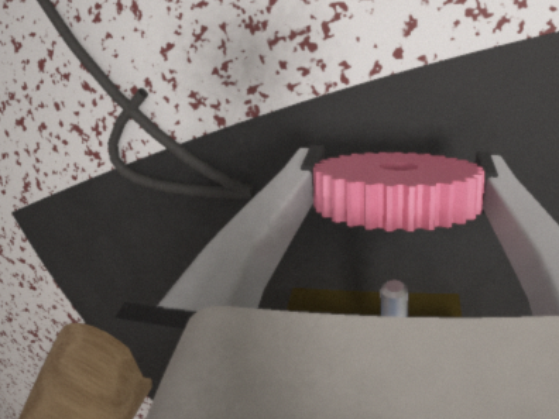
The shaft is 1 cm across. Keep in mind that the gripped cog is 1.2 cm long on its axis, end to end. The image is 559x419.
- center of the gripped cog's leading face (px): (398, 203)
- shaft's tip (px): (394, 286)
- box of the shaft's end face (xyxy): [385, 280, 403, 292]
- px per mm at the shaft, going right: 2.7
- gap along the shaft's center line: 34.7 mm
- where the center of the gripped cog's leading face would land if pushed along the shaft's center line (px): (395, 284)
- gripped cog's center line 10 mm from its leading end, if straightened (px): (399, 176)
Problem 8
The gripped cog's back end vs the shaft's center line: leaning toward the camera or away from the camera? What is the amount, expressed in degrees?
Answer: away, 14.8°
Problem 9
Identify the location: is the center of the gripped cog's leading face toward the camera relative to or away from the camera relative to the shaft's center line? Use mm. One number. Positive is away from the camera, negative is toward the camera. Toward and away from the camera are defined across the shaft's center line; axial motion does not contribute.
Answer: 0.7
